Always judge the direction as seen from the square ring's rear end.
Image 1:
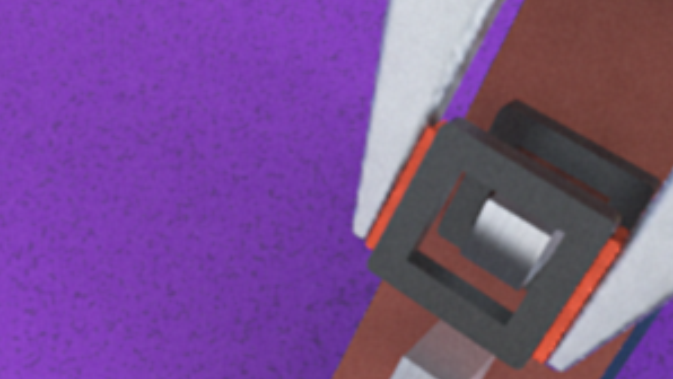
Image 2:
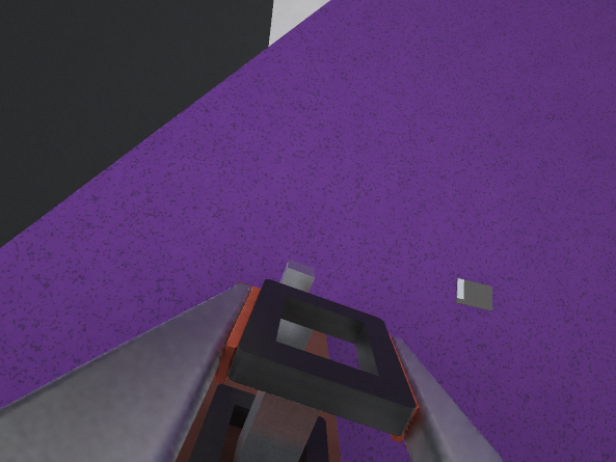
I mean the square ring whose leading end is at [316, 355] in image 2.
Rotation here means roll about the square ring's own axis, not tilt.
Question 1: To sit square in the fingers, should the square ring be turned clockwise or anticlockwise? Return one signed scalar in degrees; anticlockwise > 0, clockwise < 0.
0
